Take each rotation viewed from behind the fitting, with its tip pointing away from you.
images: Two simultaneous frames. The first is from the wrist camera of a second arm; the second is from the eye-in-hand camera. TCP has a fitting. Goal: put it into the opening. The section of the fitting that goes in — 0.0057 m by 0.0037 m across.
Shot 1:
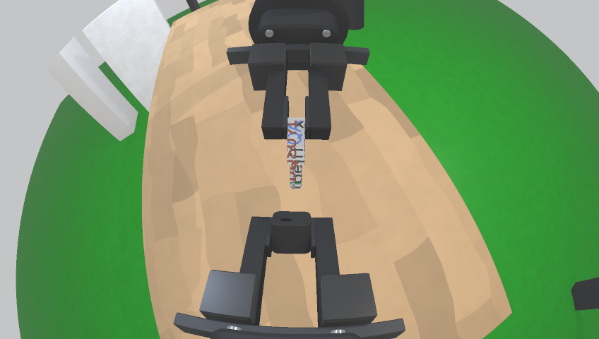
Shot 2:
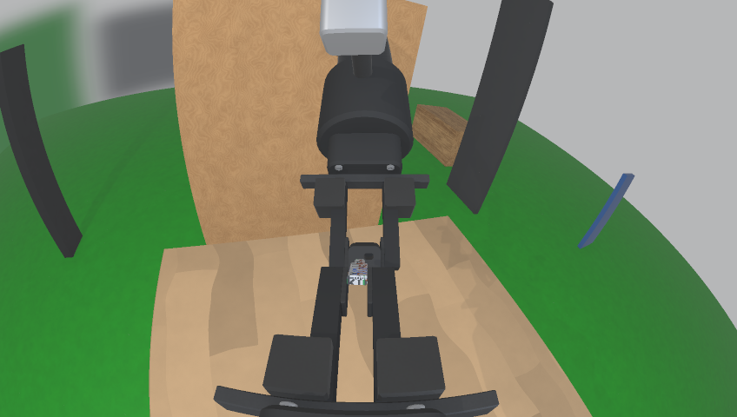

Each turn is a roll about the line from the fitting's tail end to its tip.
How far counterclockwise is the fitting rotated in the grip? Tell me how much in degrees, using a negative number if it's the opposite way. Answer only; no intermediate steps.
-2
